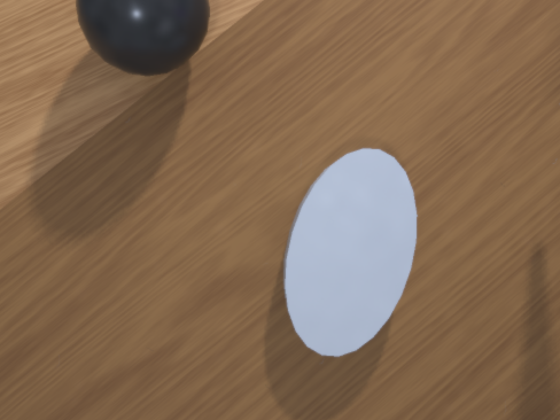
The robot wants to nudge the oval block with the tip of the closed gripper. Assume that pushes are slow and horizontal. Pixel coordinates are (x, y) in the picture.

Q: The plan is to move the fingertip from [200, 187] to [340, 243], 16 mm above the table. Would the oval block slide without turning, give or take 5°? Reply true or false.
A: true
